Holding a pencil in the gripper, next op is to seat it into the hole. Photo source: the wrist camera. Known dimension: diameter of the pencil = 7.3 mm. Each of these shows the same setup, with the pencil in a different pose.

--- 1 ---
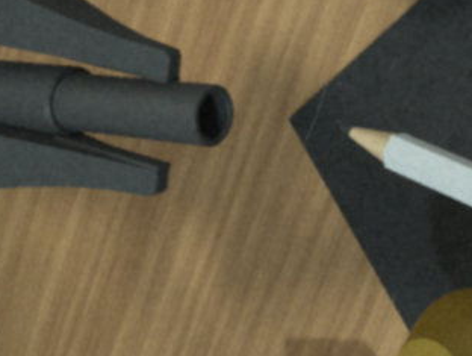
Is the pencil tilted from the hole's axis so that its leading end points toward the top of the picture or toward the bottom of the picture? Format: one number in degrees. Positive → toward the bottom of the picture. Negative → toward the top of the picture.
-13.8
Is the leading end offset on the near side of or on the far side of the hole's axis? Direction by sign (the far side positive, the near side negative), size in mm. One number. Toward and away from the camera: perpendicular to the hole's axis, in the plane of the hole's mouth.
4

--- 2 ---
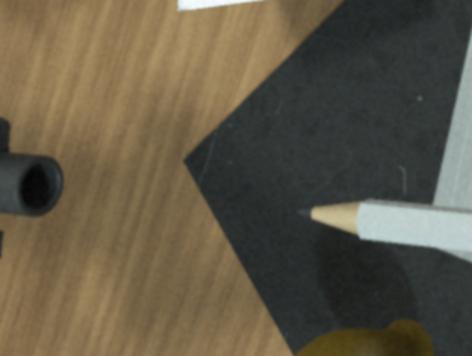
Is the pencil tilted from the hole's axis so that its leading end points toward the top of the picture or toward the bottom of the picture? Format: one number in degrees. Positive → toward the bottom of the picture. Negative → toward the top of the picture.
0.3
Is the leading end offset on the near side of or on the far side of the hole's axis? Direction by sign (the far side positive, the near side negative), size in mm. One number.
2

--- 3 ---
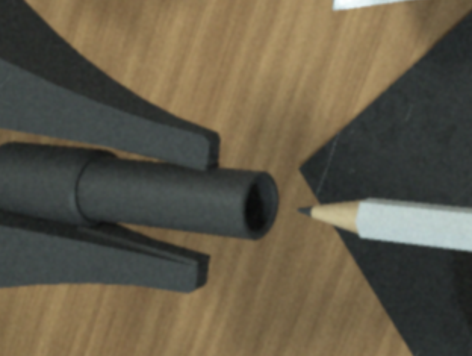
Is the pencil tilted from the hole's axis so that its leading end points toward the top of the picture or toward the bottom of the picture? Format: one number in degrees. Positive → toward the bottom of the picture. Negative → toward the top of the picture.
0.0
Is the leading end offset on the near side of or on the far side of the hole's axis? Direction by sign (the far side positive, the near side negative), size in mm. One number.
0

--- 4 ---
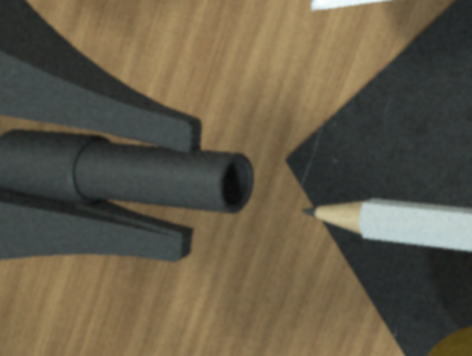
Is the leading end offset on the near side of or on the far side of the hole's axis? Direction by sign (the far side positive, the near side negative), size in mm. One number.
-13

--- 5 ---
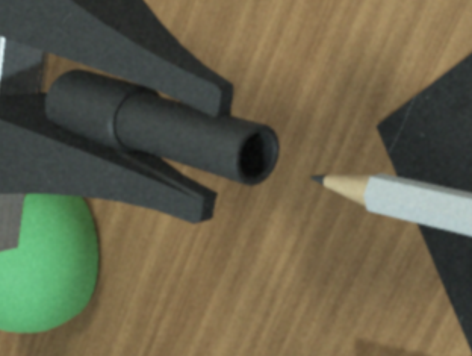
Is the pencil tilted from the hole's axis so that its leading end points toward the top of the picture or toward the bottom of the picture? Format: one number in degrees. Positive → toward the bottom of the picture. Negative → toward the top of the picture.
3.2
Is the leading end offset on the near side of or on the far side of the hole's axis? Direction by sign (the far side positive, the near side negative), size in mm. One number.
-5

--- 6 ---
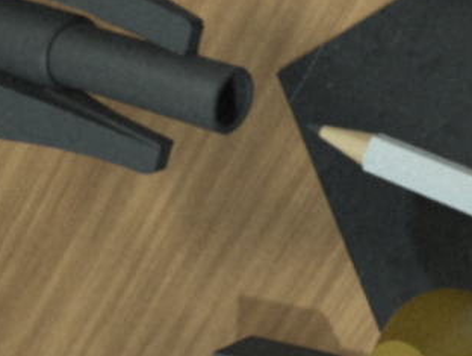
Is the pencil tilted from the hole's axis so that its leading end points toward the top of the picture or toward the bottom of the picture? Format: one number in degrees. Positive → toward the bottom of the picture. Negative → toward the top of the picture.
-4.9
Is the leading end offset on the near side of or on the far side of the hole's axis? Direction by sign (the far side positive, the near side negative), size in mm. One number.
5

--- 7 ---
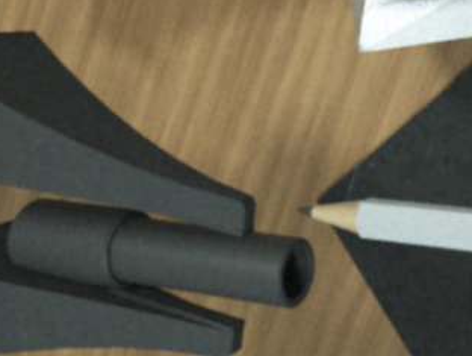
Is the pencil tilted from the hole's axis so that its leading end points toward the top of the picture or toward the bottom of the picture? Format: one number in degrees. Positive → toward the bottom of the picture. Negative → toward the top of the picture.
0.0
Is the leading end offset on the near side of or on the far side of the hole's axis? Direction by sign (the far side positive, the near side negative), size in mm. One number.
-4
